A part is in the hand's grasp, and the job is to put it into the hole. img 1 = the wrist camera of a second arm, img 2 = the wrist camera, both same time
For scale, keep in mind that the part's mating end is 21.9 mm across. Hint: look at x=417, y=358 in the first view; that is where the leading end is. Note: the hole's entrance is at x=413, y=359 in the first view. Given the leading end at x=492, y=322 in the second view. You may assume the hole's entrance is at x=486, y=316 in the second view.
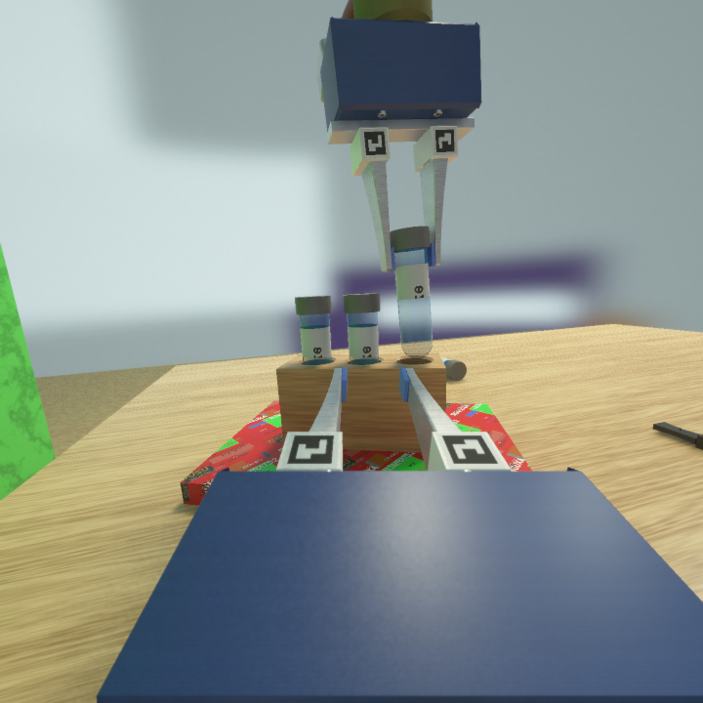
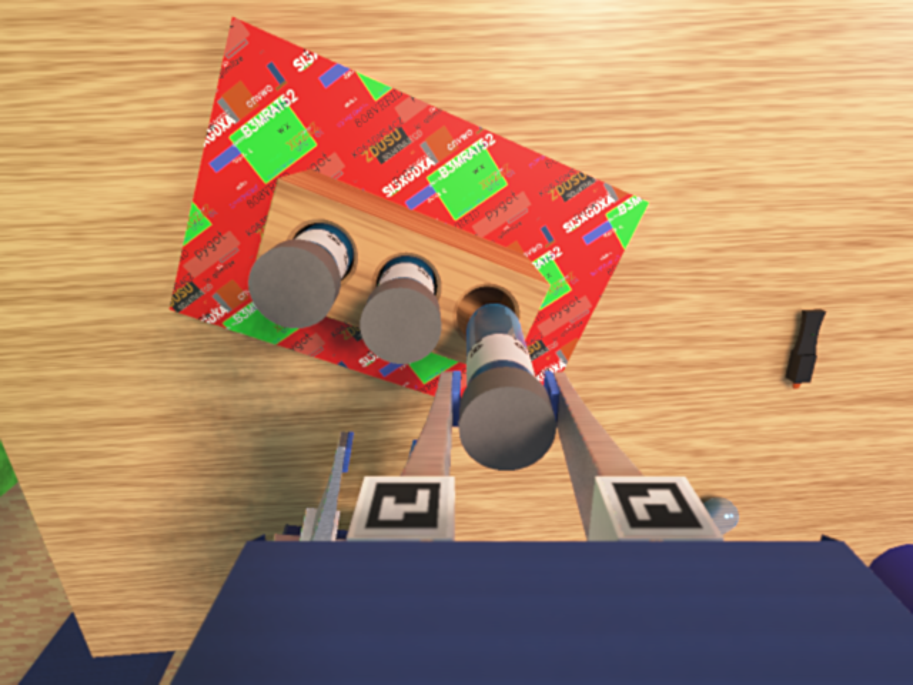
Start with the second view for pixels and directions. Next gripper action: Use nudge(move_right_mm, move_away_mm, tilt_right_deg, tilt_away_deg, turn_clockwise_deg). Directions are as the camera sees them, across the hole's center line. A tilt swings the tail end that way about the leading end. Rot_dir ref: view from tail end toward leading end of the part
nudge(-1.7, -2.8, 4, 1, 0)
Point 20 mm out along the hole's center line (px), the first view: x=413, y=332
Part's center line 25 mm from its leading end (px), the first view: x=415, y=323
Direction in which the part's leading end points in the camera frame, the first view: [0.11, 0.97, 0.21]
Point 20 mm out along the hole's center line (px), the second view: x=491, y=332
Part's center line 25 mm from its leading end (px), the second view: x=495, y=344
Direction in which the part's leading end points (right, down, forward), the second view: [0.00, -0.38, 0.93]
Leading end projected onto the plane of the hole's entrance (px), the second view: x=492, y=320
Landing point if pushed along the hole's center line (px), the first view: x=417, y=360

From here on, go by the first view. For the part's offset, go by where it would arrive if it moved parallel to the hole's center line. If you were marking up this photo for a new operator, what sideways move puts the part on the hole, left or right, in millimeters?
Left, 3 mm

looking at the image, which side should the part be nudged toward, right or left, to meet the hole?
left
